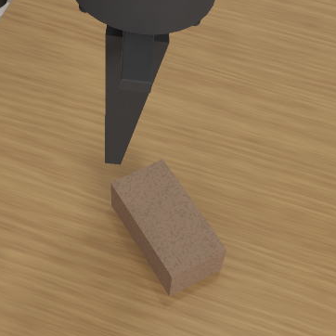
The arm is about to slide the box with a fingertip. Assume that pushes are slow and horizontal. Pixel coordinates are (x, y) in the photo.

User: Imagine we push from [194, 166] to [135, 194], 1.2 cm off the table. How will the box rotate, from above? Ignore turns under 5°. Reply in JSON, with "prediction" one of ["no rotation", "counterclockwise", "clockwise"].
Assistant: {"prediction": "counterclockwise"}
